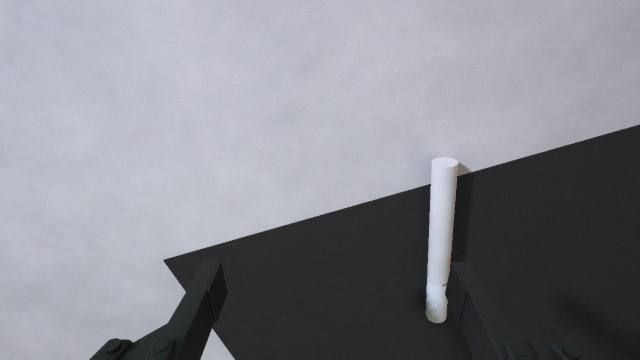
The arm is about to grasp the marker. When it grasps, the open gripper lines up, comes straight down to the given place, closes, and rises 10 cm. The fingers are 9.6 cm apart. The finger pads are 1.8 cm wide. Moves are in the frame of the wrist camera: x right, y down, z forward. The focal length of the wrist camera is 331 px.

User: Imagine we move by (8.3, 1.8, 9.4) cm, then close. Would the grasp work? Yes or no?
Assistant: No

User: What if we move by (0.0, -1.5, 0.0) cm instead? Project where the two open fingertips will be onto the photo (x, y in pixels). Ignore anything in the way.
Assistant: (224, 241) and (447, 242)

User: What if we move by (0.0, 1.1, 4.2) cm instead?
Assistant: (246, 275) and (418, 275)
